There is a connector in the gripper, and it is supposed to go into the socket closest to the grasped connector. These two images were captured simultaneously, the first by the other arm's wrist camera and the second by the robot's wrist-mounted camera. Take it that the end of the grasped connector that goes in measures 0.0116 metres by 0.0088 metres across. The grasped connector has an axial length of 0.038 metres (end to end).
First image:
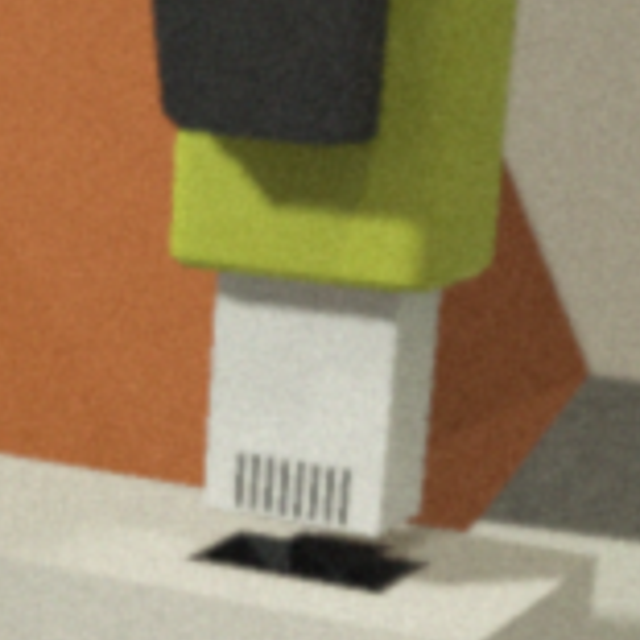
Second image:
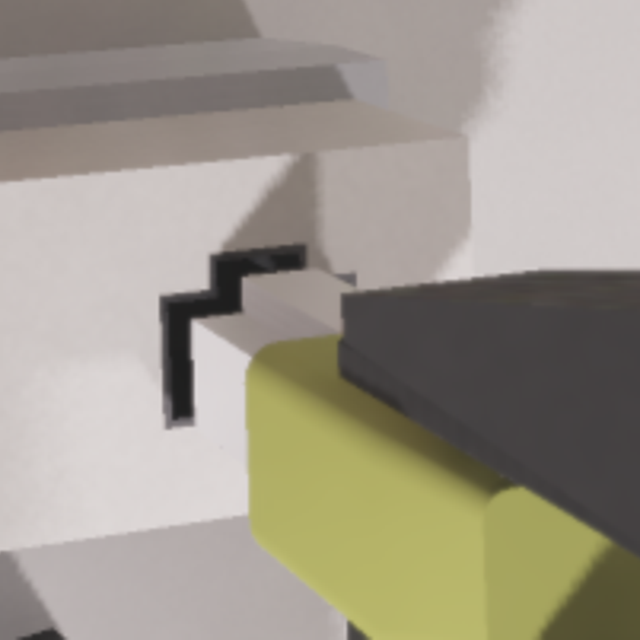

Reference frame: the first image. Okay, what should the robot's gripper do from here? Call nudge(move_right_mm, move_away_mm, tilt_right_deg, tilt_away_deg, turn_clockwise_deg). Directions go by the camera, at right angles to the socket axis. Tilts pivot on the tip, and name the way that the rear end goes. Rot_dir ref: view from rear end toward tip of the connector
nudge(0.0, 0.0, 0, 0, 0)
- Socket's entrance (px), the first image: (307, 561)
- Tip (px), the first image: (311, 512)
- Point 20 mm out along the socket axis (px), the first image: (332, 236)
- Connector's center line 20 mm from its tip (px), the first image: (336, 181)
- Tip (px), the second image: (281, 361)
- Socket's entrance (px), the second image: (261, 349)
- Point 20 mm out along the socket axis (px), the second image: (402, 438)
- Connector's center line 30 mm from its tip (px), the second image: (520, 511)
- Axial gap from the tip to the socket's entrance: 3.1 mm
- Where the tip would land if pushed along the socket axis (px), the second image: (261, 349)
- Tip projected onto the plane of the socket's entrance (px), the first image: (307, 561)
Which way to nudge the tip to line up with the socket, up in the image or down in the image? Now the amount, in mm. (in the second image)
0.0 mm
